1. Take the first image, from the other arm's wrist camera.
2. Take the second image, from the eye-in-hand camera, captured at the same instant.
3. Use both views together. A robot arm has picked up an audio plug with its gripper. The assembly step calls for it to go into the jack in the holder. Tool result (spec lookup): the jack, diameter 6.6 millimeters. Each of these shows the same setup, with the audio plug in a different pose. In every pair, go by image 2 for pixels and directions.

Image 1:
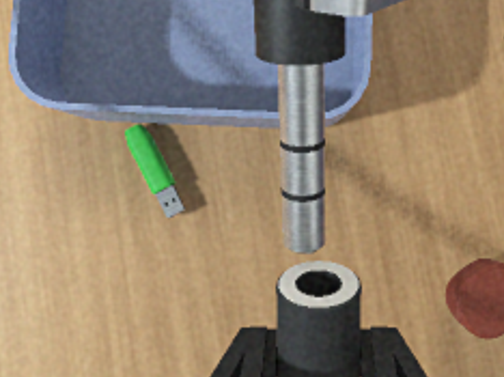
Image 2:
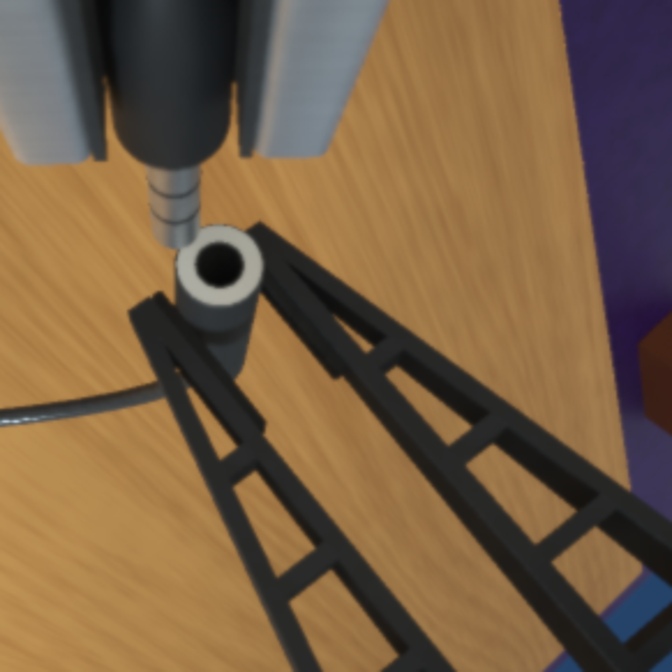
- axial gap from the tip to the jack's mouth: 2 mm

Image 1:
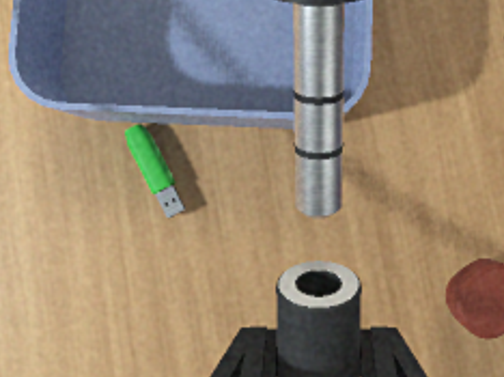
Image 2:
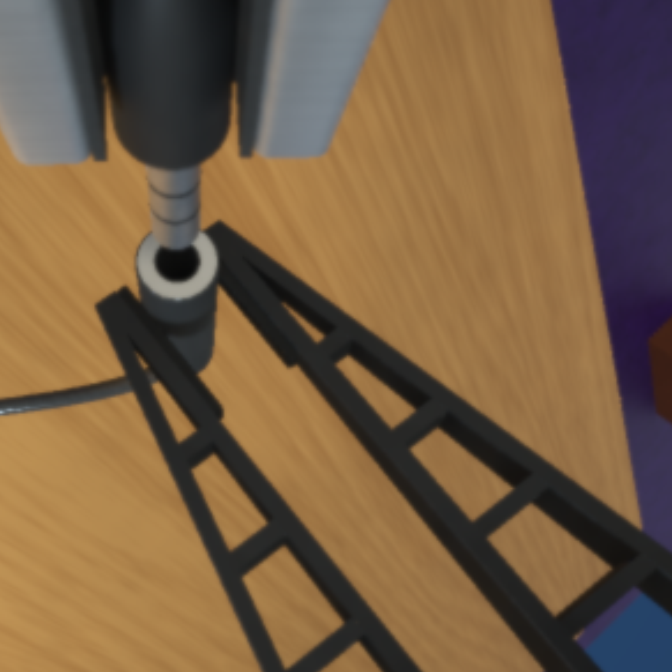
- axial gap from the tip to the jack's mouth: 11 mm
